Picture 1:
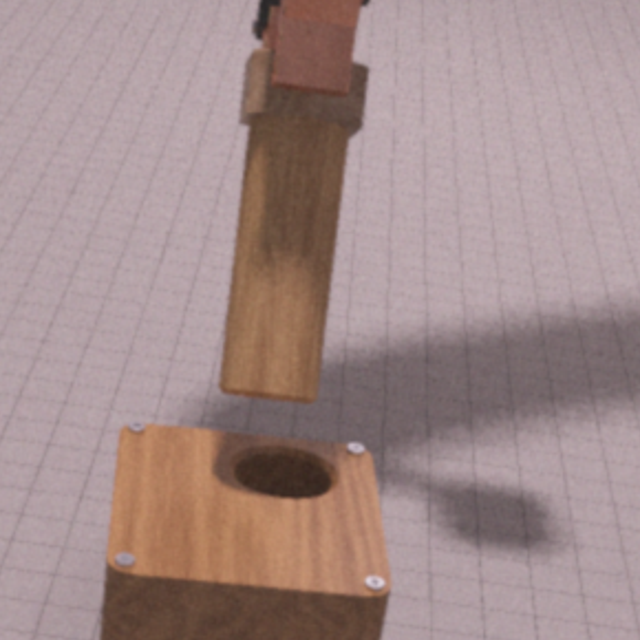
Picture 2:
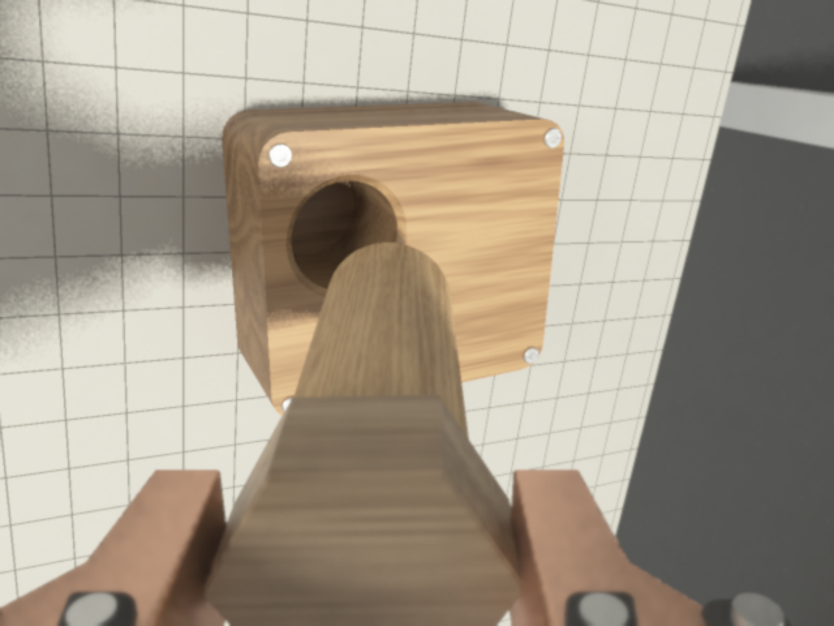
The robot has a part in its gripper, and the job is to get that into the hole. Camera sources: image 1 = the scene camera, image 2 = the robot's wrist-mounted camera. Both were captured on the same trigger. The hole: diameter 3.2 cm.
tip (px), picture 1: (267, 398)
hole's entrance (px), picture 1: (284, 471)
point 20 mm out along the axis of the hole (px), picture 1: (292, 416)
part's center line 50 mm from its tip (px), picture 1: (286, 237)
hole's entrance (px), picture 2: (348, 239)
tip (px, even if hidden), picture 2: (389, 299)
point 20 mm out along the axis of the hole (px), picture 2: (377, 260)
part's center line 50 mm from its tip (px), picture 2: (380, 393)
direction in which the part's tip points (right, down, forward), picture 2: [0.00, -0.38, 0.93]
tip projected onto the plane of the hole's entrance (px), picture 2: (352, 268)
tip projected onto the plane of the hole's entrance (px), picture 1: (257, 470)
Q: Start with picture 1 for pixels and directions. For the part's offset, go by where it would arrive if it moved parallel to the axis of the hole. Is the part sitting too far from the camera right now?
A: No
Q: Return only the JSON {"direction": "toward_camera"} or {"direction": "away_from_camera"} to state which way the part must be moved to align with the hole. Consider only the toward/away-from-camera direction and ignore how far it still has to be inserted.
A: {"direction": "away_from_camera"}
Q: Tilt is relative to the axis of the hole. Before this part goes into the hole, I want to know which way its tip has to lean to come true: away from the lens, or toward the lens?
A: Away from the lens
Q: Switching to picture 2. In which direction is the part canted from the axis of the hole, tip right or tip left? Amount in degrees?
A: right, 26 deg
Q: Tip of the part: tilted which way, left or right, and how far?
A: 26° to the right
